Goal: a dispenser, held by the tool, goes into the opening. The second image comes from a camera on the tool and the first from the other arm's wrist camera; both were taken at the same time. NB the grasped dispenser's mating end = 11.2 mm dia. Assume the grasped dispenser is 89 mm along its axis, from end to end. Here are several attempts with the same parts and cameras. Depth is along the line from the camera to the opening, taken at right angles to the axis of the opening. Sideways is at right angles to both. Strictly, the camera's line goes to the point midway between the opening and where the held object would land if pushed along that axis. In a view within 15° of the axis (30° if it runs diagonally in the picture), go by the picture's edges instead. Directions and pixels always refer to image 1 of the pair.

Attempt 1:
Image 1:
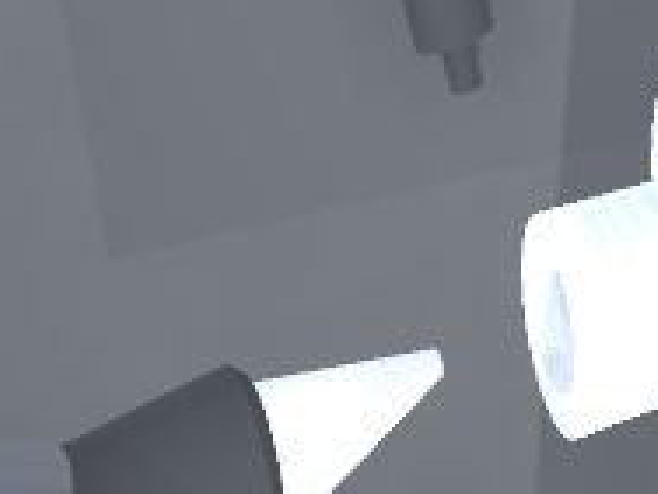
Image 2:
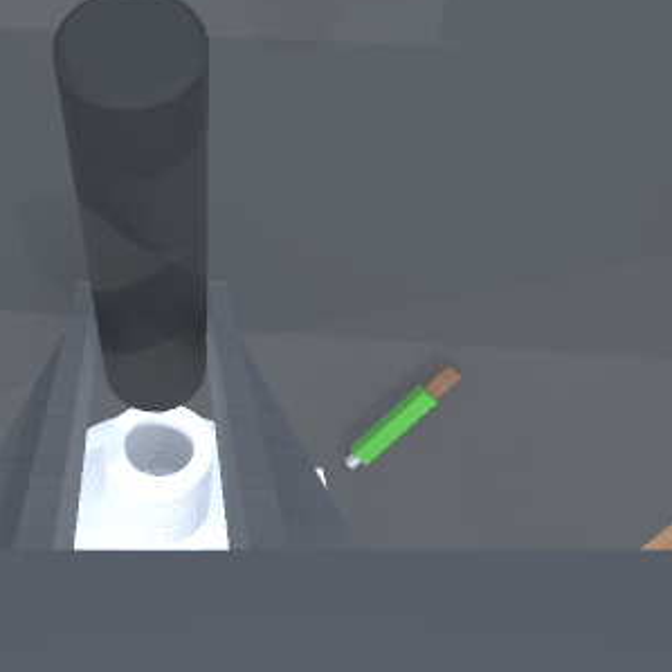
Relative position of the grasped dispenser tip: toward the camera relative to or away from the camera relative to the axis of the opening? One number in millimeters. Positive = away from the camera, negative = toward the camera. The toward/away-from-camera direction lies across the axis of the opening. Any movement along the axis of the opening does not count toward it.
-0.1

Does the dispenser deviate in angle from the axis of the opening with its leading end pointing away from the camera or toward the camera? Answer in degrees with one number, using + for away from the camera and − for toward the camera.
9

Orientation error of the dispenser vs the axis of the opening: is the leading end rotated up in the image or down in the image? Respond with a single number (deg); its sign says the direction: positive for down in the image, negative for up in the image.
-10

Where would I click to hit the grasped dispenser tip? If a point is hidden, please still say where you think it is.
[437, 362]

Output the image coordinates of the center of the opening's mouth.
[552, 321]

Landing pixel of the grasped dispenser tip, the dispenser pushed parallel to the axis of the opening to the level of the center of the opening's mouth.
[553, 324]

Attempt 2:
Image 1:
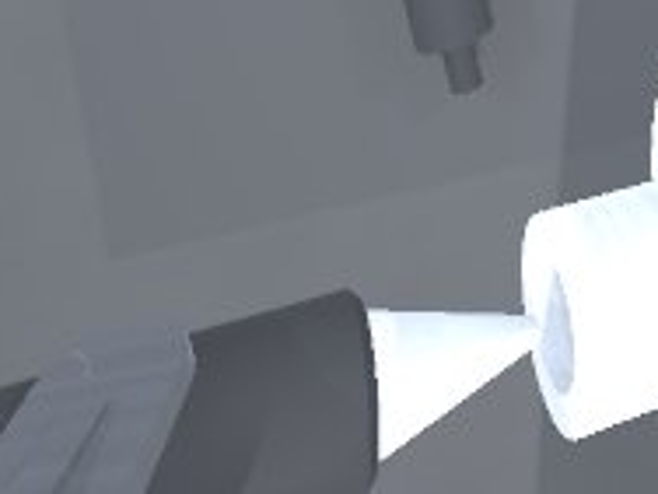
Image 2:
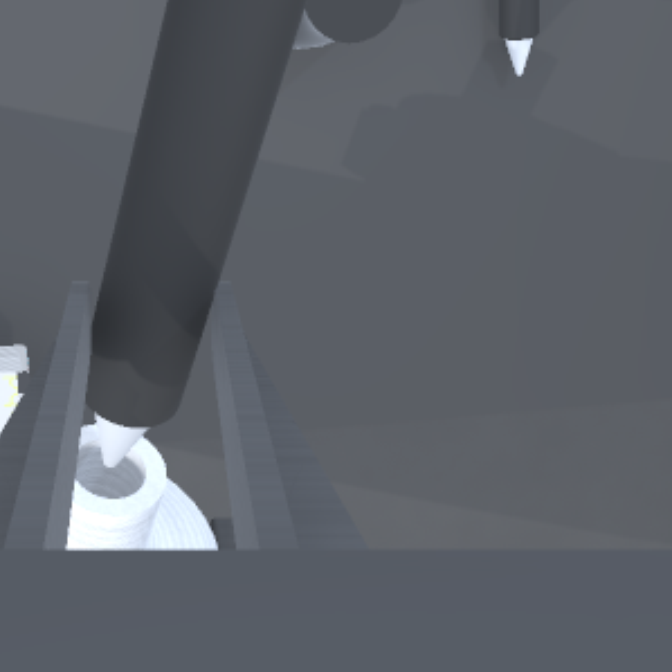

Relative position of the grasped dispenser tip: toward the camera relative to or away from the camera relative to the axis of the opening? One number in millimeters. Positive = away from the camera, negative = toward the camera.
0.0

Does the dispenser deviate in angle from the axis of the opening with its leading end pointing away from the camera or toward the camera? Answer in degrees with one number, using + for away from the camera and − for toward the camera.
0

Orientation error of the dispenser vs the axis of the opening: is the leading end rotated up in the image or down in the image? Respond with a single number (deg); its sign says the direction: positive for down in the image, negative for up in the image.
0

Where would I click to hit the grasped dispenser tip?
[536, 329]

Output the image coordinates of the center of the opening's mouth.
[552, 321]

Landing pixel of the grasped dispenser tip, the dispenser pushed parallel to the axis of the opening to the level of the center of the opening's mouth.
[552, 323]
